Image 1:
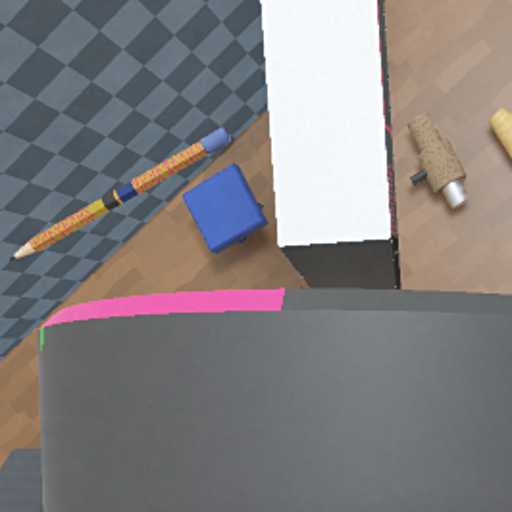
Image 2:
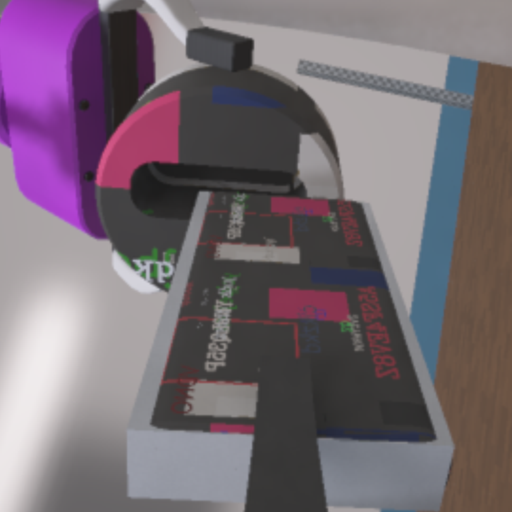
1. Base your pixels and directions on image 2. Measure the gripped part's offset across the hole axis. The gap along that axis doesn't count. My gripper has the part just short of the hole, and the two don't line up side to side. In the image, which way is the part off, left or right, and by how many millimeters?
Right, 24.2 mm
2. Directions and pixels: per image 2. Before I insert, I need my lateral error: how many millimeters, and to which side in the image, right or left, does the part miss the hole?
24.2 mm, right
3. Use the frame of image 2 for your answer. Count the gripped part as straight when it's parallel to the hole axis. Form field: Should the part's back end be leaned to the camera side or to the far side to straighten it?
The back end should be leaned 4.4° to the far side.
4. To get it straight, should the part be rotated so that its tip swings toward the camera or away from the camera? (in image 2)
Toward the camera
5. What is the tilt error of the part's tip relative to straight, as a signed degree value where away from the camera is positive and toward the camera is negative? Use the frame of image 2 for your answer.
+4.4°
